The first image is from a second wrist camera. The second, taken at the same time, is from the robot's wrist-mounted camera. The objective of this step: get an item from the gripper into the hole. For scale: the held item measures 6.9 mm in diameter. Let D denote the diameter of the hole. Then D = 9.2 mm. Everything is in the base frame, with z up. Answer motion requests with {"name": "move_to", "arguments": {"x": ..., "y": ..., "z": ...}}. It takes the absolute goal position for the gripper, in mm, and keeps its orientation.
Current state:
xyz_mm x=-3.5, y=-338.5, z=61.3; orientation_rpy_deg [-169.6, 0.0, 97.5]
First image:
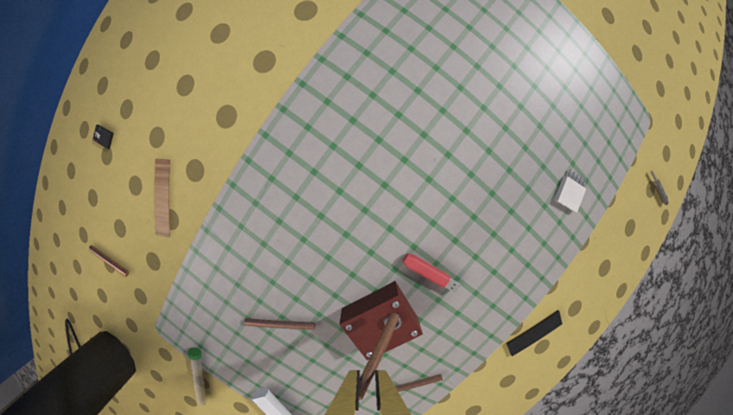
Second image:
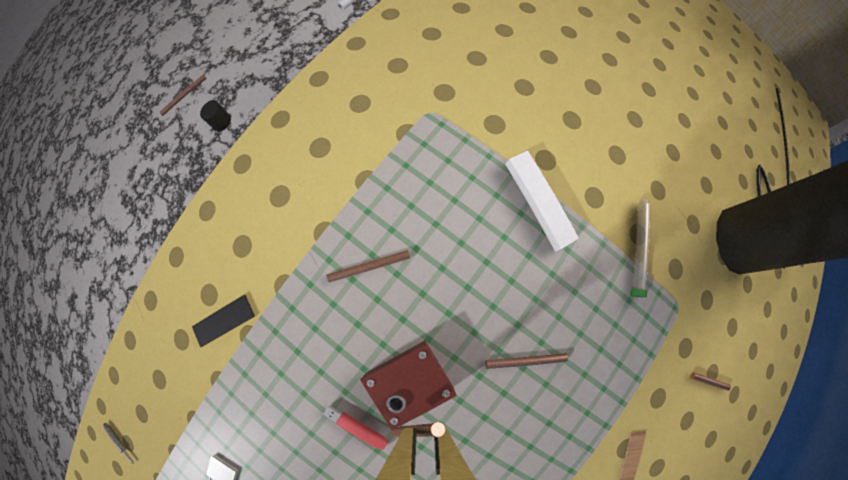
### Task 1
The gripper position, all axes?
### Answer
x=-3.5, y=-338.5, z=61.3
